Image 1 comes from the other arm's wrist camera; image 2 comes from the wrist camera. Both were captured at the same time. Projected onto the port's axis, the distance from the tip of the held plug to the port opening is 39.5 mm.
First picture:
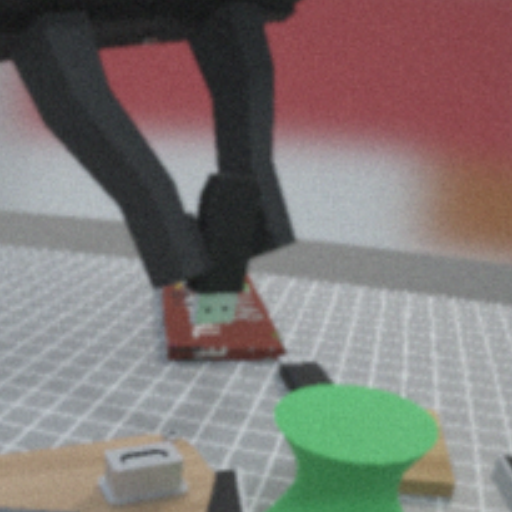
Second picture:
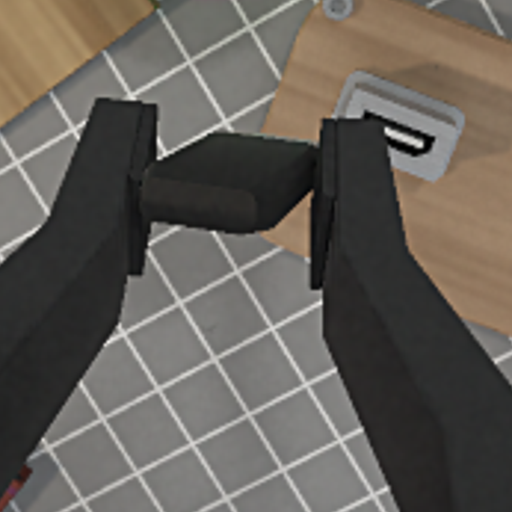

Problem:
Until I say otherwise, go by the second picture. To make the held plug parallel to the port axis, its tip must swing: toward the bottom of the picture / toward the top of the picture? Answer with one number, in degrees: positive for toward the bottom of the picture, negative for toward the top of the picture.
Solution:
-2
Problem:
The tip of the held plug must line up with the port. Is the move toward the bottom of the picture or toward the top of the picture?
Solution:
Down
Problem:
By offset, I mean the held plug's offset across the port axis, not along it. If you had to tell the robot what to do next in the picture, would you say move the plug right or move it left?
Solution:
I'd say move it right.
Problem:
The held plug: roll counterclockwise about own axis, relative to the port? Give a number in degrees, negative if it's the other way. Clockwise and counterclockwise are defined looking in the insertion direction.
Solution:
15
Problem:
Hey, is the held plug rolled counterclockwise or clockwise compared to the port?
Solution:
Counterclockwise
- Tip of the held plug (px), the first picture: (209, 321)
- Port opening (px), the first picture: (143, 455)
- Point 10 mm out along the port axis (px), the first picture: (144, 425)
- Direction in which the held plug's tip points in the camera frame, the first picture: [-0.14, 0.95, 0.27]
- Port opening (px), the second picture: (395, 135)
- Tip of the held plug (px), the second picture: (276, 149)
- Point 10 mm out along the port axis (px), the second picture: (395, 146)
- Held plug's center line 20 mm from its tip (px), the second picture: (243, 173)
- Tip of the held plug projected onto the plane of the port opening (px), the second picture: (298, 105)
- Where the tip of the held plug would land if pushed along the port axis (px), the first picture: (202, 443)
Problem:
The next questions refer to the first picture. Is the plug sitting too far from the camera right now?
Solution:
Yes
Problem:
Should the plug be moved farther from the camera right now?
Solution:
No
